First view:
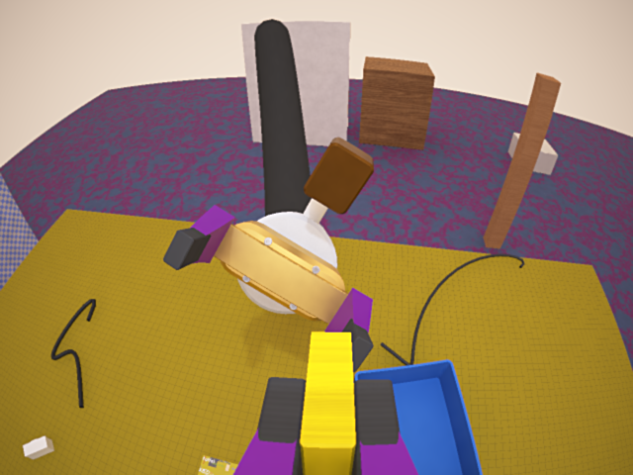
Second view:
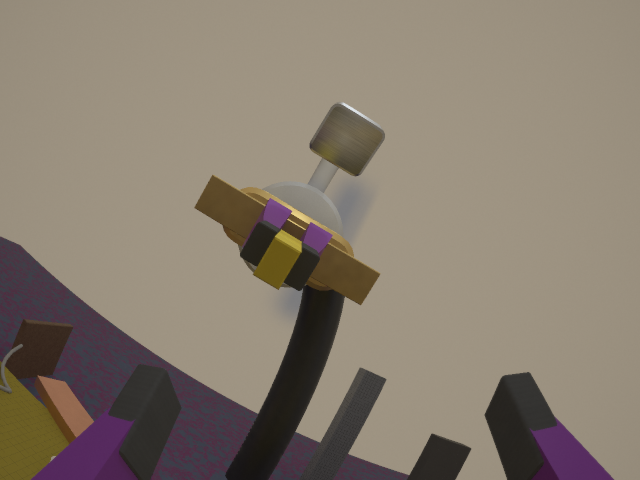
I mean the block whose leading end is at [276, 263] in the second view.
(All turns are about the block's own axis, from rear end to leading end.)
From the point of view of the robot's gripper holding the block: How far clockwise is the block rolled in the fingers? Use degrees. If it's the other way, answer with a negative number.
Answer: -0.4

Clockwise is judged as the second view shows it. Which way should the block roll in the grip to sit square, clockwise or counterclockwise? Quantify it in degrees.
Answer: 0.4° counterclockwise

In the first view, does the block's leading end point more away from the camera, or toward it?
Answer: away
